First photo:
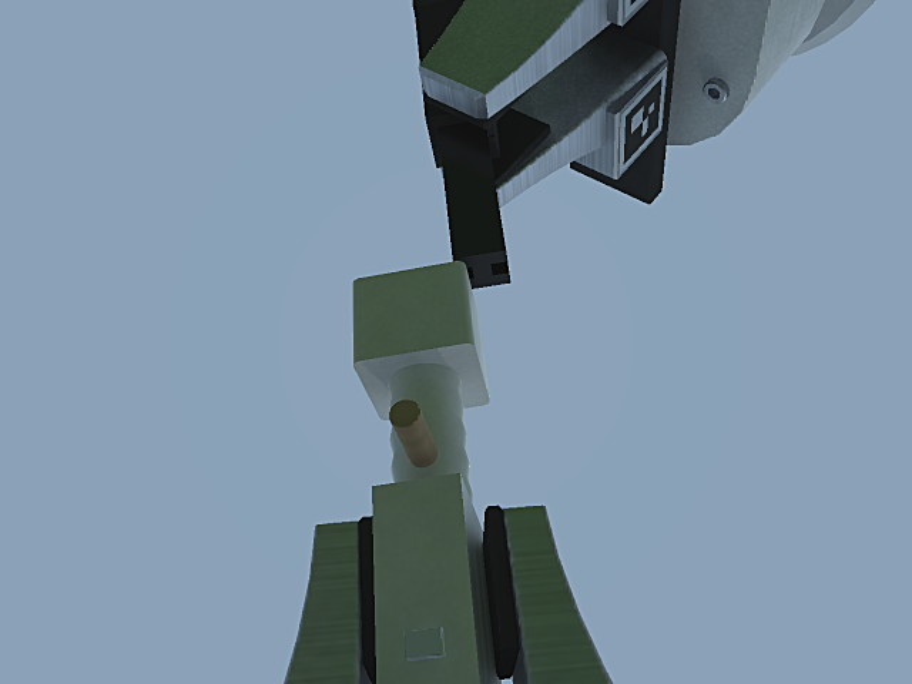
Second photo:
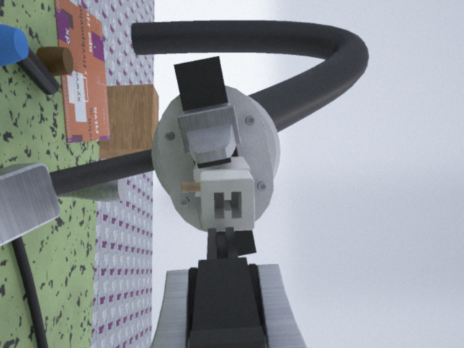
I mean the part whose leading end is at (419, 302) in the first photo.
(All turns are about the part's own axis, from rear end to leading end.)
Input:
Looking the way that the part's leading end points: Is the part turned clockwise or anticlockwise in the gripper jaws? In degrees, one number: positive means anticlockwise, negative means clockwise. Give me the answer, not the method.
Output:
10
